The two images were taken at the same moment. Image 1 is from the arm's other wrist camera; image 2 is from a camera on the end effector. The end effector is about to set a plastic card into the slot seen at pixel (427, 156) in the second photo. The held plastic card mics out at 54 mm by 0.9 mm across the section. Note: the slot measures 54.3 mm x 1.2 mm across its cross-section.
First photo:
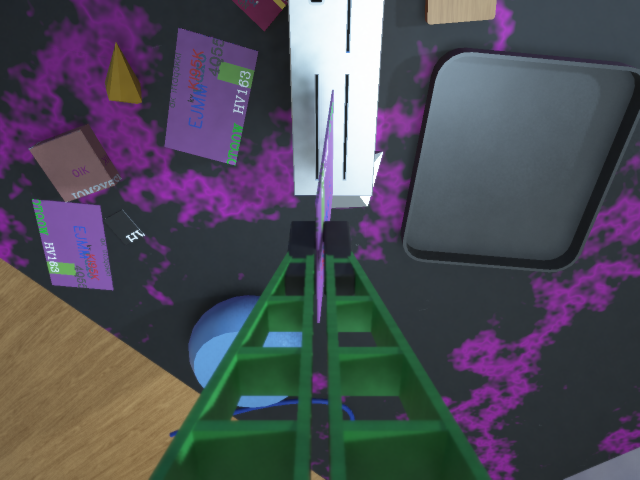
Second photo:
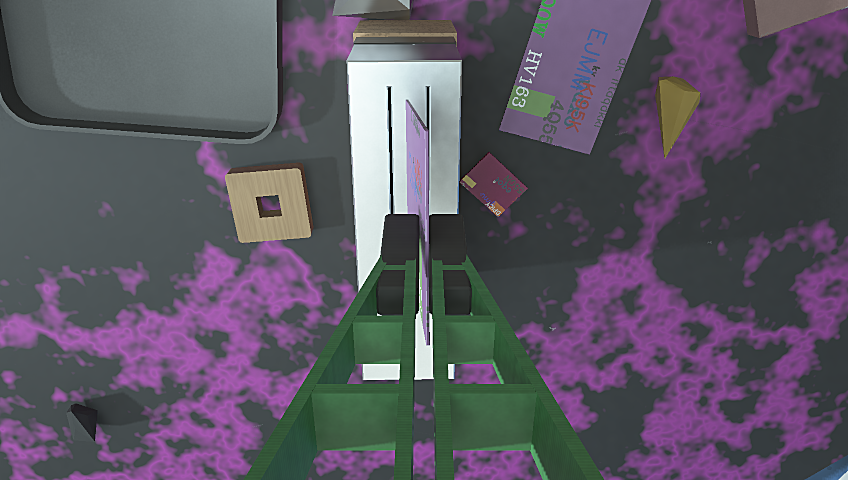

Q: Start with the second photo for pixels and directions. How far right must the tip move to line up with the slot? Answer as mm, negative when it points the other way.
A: 7.8
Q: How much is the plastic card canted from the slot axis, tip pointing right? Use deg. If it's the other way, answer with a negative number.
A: -4
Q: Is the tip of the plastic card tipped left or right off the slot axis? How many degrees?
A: Left, 4 deg
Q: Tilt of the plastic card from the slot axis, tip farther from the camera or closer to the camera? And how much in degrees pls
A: Farther, 8 deg
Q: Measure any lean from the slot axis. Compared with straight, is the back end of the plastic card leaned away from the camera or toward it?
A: Toward the camera
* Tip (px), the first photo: (332, 144)
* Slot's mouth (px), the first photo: (316, 130)
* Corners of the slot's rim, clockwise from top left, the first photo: (315, 77), (318, 77), (318, 177), (316, 177)
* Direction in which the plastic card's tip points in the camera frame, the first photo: [0.08, -0.64, 0.77]
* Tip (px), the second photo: (407, 174)
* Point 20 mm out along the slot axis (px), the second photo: (429, 173)
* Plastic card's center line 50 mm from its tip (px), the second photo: (417, 207)
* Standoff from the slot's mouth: 21.2 mm
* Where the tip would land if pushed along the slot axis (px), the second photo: (408, 156)
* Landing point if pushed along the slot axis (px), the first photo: (332, 130)
